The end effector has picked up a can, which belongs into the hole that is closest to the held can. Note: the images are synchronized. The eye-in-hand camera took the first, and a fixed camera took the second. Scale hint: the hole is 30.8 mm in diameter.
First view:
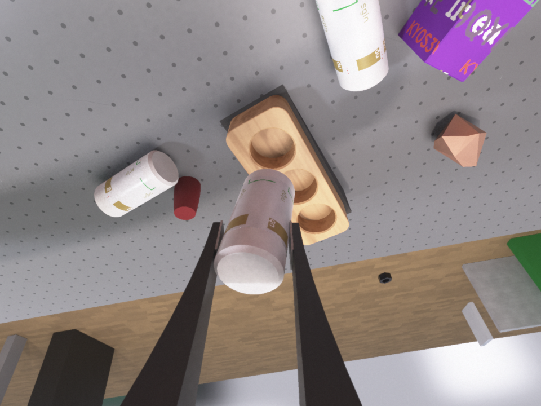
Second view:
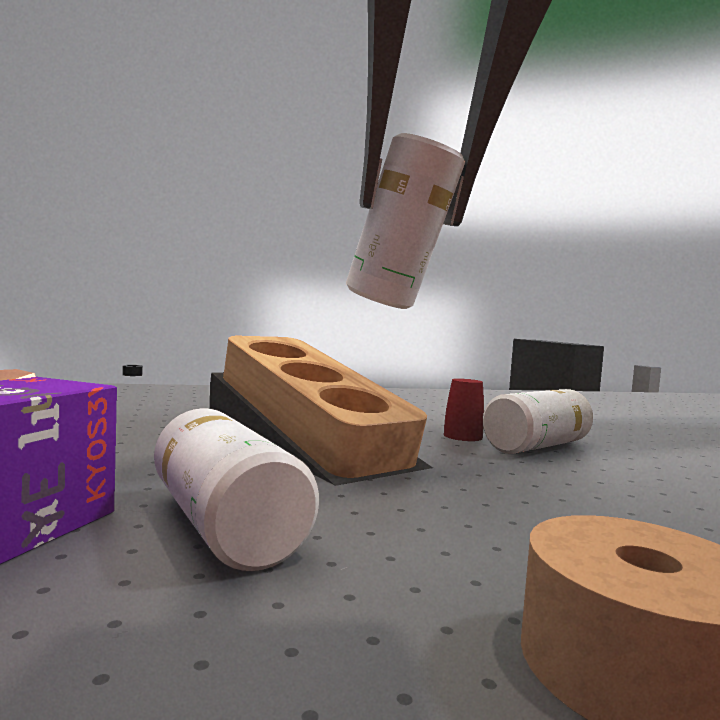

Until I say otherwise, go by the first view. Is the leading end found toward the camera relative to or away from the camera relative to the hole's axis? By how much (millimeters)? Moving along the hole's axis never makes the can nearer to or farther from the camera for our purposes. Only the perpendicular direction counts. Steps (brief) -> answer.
The first view: leading end at (269, 189), hole at (272, 150)
The second view: leading end at (378, 298), hole at (354, 398)
Let g be the gap along the axis, d the offset away from the first view's camera, and s the offset to the right in the first view
s ≈ -1.6 mm
In the first view it looks 22.3 mm out along the axis: 0.47 g + 0.88 d + 0.01 s = 22.3
In the second view it looks 42.6 mm out along the axis: 0.95 g + 0.32 d - 0.05 s = 42.6
Solving: g = 44.2 mm, d = 1.8 mm
Final answer: 1.8 mm away
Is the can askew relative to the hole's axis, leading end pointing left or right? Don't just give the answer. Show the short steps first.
Leading end at (269, 189)
50 mm back along its center line: (253, 252)
If it were straight, that would be at (267, 254)
The difference has a component of 14.4 px left
At about 2.26 px/mm, that's 14.4 / 2.26 = 6.4 mm
Its tail end leans asin(6.4 / 50) = 7° that way, so its leading end points right
Final answer: right
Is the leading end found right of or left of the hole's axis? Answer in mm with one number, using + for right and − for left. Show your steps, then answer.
Leading end at (269, 189), hole at (272, 150)
Gap along the axis ≈ 44.4 mm
Pushed straight in, it lands at (270, 152)
Its miss has a component of 2.3 px left
Scale that way ≈ 1.46 px/mm
Offset = 2.3 / 1.46 = 1.6 mm
Final answer: -1.6
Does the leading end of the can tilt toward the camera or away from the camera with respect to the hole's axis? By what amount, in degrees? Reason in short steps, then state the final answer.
Leading end at (269, 189)
50 mm back along its center line: (253, 252)
If it were straight, that would be at (267, 254)
The difference has a component of 1.4 px toward the camera
At about 1.55 px/mm, that's 1.4 / 1.55 = 0.9 mm
Its tail end leans asin(0.9 / 50) = 1° that way, so its leading end points away from the camera
Final answer: 1° away
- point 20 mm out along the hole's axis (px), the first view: (272, 165)
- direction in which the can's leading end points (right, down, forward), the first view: [0.14, -0.59, 0.79]
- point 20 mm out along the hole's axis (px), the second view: (363, 354)
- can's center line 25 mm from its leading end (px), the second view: (398, 239)
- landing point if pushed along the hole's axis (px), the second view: (358, 397)
